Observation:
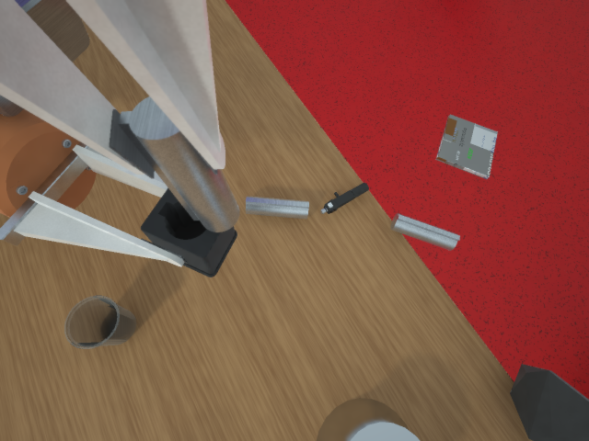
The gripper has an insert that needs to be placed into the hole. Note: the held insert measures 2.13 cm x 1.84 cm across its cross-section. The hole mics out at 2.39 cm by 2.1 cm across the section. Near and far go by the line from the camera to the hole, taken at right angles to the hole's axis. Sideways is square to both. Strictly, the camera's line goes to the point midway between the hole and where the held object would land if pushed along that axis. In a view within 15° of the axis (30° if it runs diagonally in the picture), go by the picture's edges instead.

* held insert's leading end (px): (220, 214)
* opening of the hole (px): (187, 219)
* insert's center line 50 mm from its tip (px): (177, 142)
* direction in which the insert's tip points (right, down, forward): [0.06, 0.44, 0.90]
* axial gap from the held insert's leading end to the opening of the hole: 6.3 mm
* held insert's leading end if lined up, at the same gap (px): (185, 213)
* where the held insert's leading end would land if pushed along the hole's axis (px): (221, 219)
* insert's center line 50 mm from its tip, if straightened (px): (207, 150)
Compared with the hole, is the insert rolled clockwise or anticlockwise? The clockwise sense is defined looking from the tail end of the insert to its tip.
anticlockwise
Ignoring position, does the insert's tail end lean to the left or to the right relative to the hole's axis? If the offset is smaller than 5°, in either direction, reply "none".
left
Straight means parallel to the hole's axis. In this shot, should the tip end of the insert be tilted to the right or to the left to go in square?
It should be tilted to the left.
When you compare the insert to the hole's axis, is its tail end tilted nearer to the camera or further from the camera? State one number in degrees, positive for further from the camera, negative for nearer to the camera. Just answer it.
7
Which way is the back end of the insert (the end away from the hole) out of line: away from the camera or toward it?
Away from the camera
